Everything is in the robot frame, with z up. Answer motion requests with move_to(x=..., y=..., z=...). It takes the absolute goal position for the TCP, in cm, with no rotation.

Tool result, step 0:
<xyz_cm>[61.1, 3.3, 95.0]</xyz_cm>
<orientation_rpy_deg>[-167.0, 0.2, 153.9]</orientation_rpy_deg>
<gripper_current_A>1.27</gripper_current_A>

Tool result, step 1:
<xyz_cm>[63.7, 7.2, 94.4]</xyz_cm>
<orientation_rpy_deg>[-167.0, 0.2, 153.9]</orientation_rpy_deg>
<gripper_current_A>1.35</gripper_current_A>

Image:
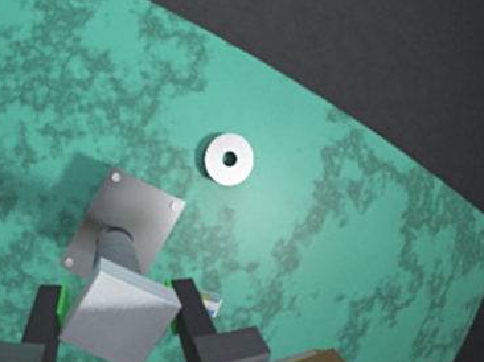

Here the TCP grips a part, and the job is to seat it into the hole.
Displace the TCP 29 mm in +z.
move_to(x=63.7, y=7.2, z=97.3)
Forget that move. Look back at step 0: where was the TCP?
[61.1, 3.3, 95.0]
